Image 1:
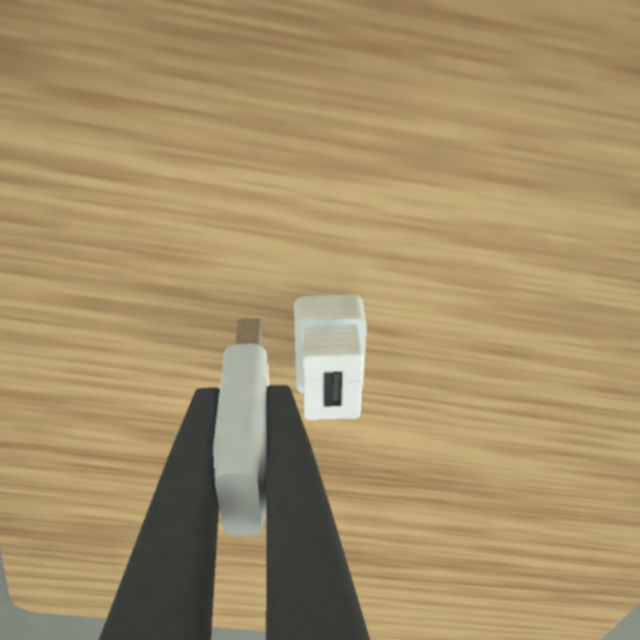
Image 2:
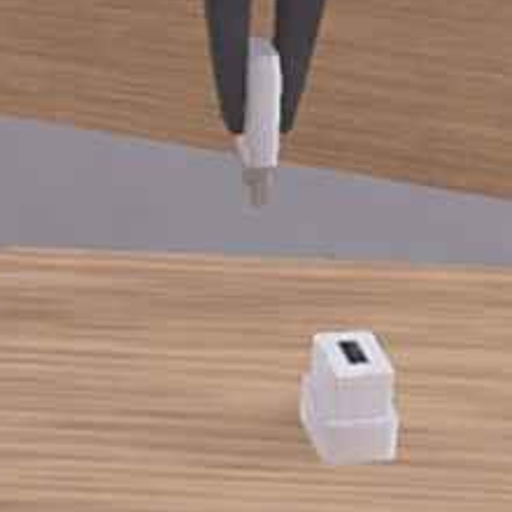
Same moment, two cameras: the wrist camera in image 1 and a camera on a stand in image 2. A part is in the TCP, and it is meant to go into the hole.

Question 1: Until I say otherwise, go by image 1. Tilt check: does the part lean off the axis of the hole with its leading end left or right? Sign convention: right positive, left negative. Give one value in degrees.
+1.0
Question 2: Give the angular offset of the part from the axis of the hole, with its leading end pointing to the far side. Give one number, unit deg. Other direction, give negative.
-0.1
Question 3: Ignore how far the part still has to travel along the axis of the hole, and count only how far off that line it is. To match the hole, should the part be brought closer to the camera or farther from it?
Farther
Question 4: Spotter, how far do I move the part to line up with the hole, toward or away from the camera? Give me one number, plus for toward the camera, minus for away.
-38.4 mm
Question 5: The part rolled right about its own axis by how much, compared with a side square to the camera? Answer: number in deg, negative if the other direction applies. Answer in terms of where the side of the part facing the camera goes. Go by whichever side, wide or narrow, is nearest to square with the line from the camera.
-7.3
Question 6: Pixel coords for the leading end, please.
(251, 341)
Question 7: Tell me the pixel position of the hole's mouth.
(332, 389)
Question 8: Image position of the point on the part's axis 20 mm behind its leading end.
(246, 411)
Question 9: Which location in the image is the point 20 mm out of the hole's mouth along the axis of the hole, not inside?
(337, 443)
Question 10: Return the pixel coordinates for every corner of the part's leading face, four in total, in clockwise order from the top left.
(237, 317), (260, 317), (264, 364), (242, 364)
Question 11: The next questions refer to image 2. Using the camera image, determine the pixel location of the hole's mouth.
(353, 352)
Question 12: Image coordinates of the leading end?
(254, 197)
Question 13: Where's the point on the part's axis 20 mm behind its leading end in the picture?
(257, 126)
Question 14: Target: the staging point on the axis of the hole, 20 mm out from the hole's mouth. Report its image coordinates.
(358, 280)
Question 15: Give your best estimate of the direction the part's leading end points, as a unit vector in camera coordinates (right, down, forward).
[-0.02, 0.90, 0.43]
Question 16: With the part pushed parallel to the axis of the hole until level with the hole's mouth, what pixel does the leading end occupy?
(249, 290)
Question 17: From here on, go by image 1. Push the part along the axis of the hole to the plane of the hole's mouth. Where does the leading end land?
(254, 268)
